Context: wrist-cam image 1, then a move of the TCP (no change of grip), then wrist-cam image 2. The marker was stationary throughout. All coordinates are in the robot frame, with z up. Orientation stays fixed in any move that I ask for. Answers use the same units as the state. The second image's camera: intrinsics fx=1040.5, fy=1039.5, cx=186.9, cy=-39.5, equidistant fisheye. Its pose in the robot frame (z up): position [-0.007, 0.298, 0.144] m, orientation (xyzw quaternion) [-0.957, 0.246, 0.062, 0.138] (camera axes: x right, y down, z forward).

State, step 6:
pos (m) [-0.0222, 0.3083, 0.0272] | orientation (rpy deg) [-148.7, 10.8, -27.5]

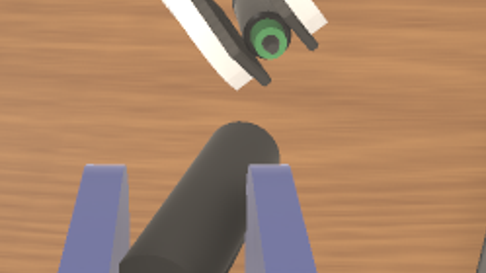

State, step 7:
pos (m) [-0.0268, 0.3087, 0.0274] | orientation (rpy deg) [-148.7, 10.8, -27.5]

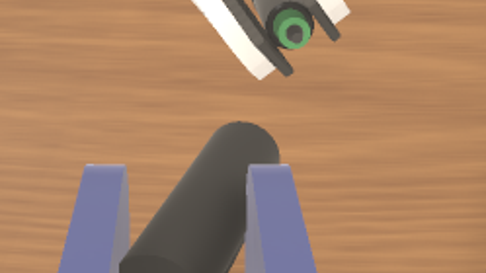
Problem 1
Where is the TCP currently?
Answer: [-0.0268, 0.3087, 0.0274]

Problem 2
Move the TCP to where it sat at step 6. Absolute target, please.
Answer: [-0.0222, 0.3083, 0.0272]
